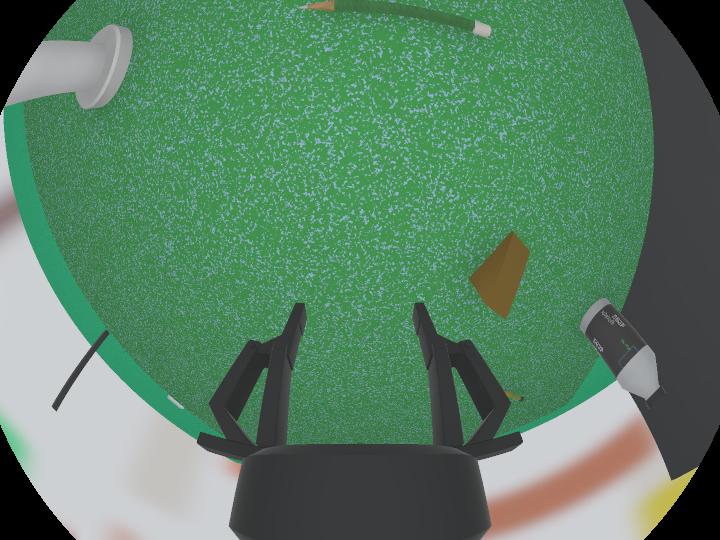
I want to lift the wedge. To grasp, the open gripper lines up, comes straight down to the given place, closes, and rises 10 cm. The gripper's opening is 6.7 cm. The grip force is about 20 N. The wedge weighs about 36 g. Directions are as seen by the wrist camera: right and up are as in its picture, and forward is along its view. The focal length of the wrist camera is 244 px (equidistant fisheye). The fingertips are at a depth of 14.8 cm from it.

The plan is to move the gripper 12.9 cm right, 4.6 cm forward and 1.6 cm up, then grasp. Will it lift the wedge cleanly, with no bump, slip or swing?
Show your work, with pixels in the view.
Open fingertips: [470, 281] and [529, 280]
Their height above the table: 1.1 cm
Way in: clear.
The fingers overlap it by 2.7 cm from their tips.
Width at the pads: 4.3 cm
Once gripped, the pads press on it about 5° from head-on.
Weight: about 36 g
Center of mass: [500, 278], 0.8 cm horizontally from the middle of where it's gripped
The pads can hold that.
Answer: Yes
